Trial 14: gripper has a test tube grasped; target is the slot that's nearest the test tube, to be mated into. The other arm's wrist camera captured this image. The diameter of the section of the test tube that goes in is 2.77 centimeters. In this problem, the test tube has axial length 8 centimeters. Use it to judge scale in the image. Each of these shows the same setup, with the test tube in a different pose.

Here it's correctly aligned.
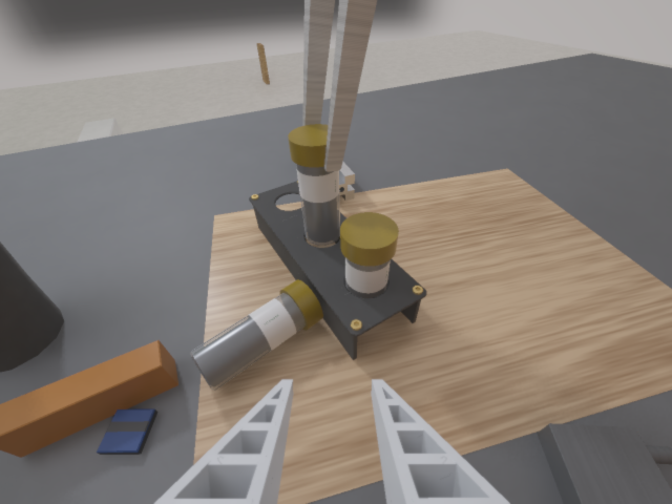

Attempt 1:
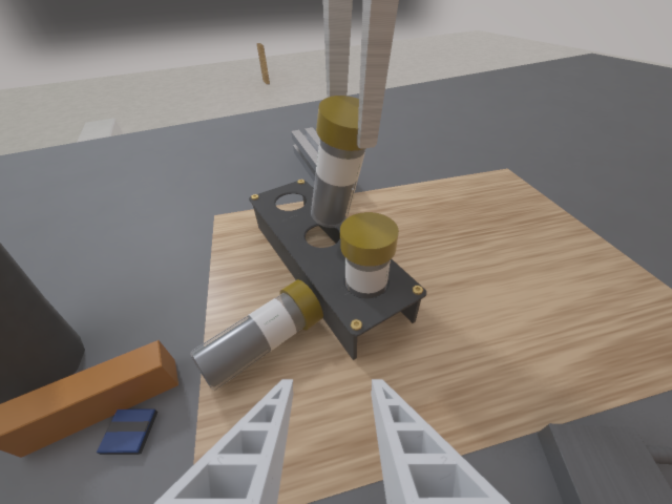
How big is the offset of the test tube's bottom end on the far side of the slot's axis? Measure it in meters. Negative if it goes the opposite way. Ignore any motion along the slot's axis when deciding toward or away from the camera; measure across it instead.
-0.0015

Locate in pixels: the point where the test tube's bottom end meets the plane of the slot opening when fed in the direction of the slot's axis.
(330,235)

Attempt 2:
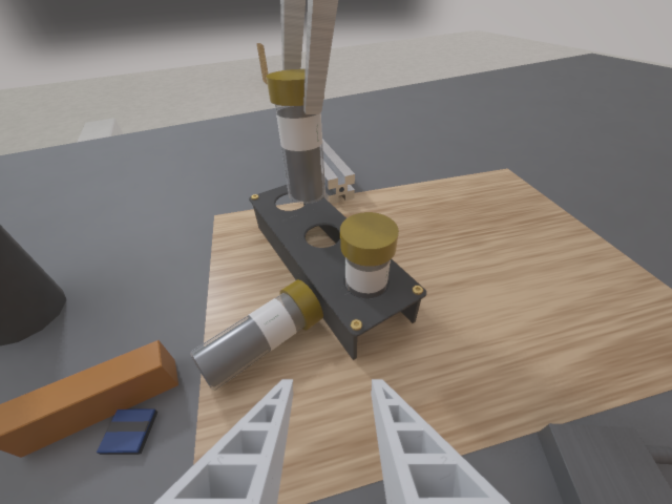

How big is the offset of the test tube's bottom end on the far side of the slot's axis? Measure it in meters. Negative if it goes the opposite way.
+0.0122

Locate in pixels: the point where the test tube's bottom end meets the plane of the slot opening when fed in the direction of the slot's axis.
(310,226)

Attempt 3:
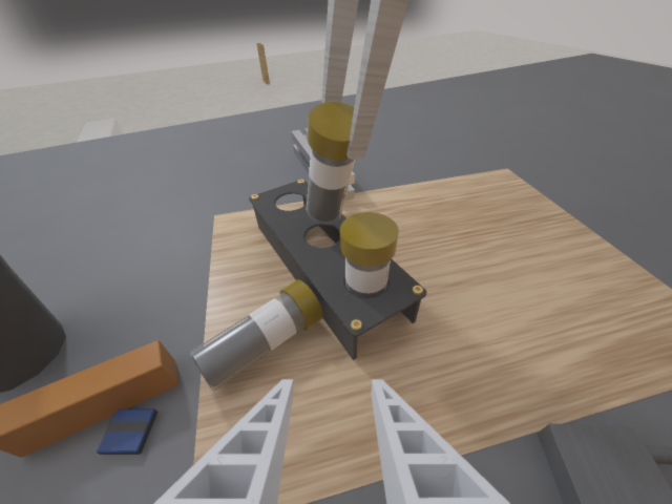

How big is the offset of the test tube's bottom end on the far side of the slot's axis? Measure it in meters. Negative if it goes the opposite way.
+0.0086

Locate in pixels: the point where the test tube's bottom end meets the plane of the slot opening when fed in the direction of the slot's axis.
(325,227)

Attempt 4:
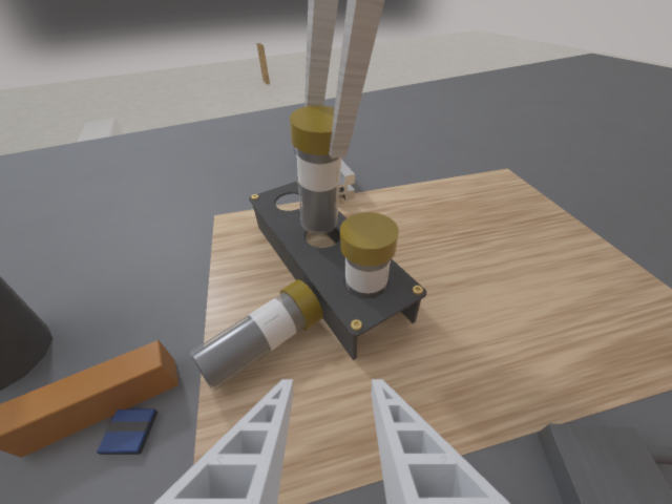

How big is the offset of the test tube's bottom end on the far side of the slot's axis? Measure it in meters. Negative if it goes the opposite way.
-0.0010

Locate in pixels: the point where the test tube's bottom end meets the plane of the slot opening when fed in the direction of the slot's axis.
(320,235)

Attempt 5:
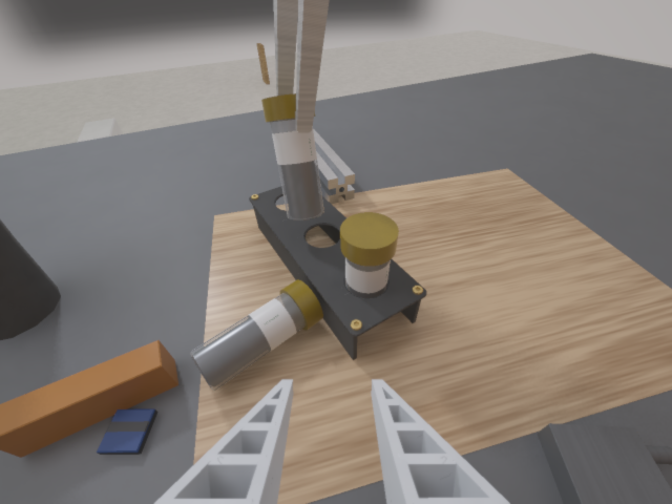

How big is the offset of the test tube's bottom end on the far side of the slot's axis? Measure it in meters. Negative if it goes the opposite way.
+0.0014

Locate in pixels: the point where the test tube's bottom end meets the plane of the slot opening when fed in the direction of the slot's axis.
(308,234)

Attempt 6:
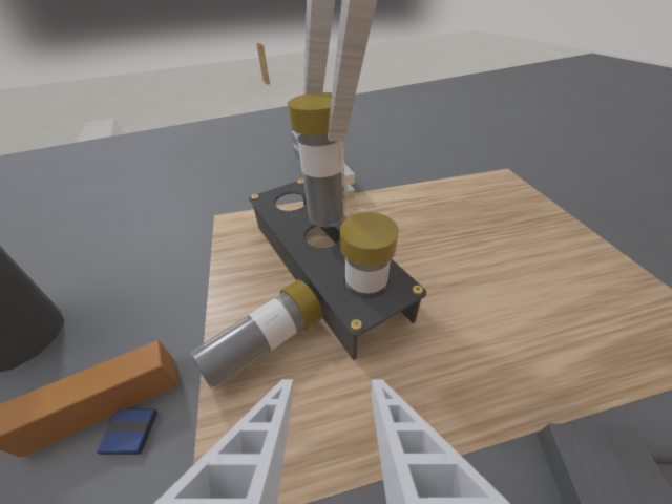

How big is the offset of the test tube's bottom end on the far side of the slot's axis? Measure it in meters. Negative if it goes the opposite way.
-0.0037

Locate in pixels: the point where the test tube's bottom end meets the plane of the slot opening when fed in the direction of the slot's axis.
(329,237)

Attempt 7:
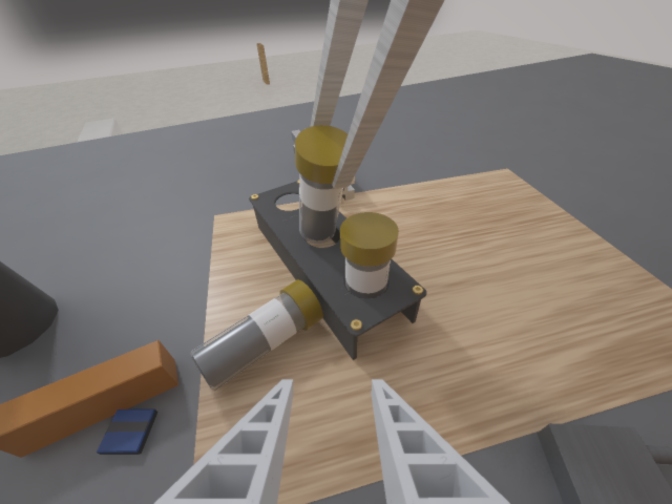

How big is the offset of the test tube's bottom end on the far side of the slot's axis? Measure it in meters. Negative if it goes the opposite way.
-0.0015

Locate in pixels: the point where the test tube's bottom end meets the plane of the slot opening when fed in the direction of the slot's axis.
(317,236)
